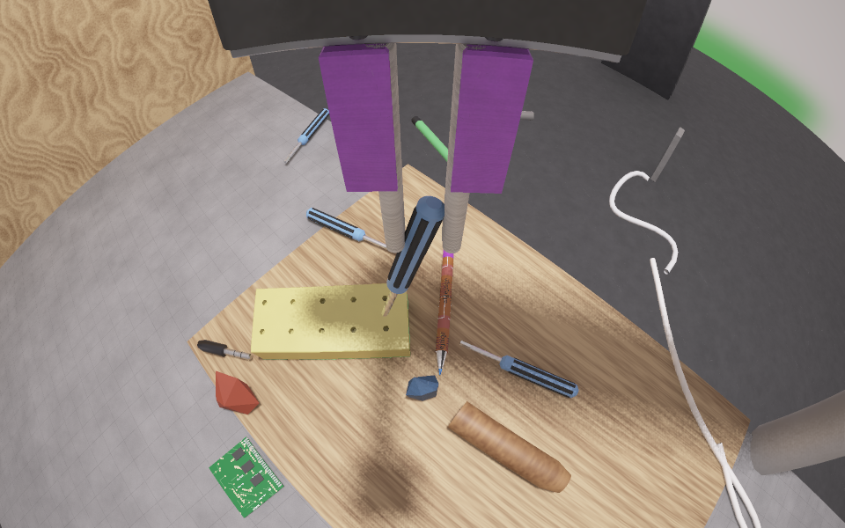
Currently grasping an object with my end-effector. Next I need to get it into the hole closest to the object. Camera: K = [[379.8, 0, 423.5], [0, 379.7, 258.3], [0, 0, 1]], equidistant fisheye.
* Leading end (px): [384, 313]
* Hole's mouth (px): [385, 328]
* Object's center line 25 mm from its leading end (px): [391, 297]
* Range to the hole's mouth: 31.3 cm
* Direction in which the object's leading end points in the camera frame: [-0.26, 0.52, 0.81]
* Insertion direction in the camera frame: [-0.01, 0.44, 0.90]

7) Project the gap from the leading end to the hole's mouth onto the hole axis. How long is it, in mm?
Hard to tell from this far: probably 57 to 89 mm. A closer look would help.
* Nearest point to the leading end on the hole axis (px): [378, 304]
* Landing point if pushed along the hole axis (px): [390, 336]

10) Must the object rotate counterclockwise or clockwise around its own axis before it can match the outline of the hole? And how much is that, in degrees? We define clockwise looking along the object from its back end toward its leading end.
Hard to tell from this view: probably between 2.0 degrees clockwise and 40.0 degrees counterclockwise. I'd look again from closer, or from another side.

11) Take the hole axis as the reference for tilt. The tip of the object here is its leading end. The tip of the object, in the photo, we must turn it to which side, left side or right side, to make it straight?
right

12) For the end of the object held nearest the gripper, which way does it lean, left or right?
right

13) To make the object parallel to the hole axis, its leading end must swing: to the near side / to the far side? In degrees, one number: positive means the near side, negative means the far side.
-2.2

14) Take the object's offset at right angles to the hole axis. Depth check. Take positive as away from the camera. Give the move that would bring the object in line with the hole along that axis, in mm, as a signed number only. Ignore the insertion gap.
+7.4

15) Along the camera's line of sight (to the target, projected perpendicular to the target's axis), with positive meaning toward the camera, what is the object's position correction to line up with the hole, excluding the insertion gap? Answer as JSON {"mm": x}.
{"mm": -7.4}
